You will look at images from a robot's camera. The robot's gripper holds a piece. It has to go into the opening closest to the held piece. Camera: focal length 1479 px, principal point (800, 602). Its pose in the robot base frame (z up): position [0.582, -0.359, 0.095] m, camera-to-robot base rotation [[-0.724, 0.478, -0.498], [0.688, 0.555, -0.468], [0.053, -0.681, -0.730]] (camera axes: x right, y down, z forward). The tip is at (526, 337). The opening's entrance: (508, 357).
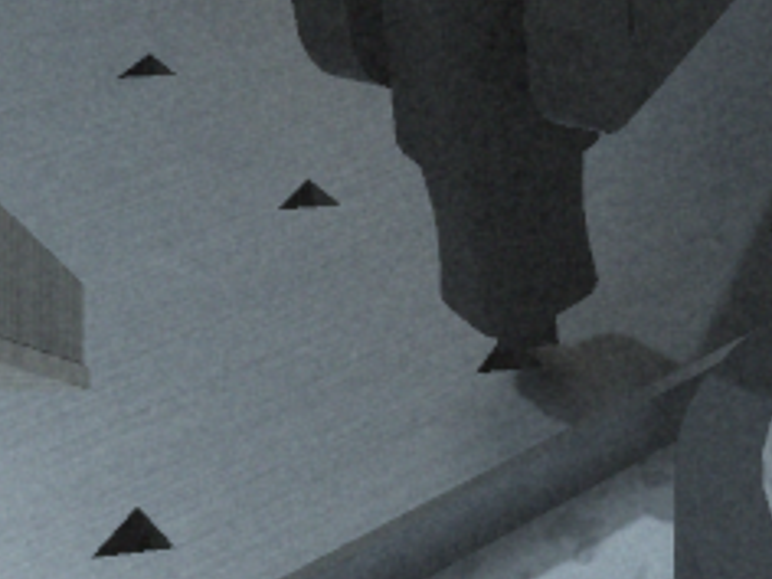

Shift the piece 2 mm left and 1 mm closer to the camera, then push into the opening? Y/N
No. Swing the piece's rear end 6.4° farther from the camera, pivoting on its tip. Roll it 2.8° clockwise, as seen from its rear end. Then make that move, and slide it straight in.
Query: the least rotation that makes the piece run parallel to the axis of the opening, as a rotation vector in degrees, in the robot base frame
[5, -5, 0]
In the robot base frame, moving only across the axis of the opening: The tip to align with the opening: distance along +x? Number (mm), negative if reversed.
2
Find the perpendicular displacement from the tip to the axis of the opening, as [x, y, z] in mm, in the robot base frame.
[2.2, 0.1, 0.0]
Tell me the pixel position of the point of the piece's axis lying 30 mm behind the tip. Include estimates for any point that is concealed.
(486, 38)
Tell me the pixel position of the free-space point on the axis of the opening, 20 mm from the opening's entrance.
(485, 157)
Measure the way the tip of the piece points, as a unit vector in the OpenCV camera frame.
[-0.05, 0.59, 0.80]
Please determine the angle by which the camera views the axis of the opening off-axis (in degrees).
52.6°
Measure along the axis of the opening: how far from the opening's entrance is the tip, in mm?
1 mm
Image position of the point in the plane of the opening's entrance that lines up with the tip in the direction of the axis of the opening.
(527, 347)
